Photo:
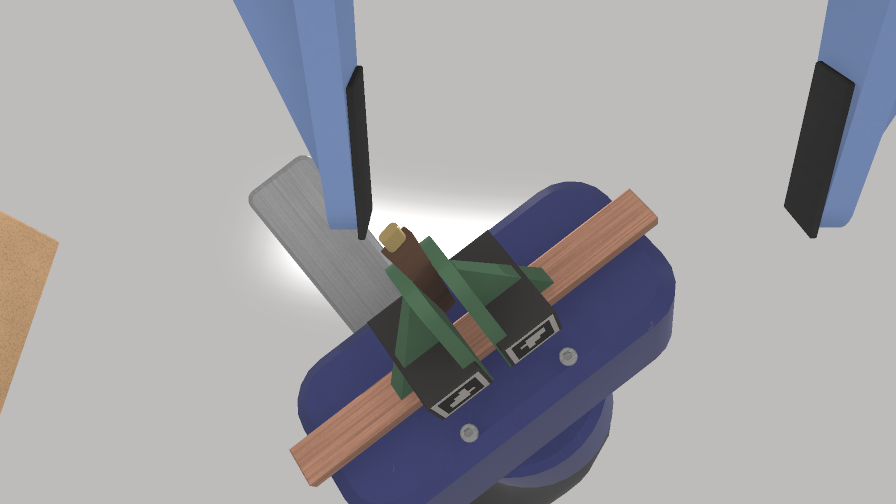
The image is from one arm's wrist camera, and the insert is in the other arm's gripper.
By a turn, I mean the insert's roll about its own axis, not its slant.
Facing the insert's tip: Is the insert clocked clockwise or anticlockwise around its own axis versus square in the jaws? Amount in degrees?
anticlockwise, 12 deg

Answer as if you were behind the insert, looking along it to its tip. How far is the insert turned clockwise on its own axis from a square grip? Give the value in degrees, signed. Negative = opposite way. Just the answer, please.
12

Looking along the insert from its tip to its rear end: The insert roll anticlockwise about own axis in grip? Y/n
yes

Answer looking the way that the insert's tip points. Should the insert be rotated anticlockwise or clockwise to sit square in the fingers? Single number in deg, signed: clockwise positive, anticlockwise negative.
-12
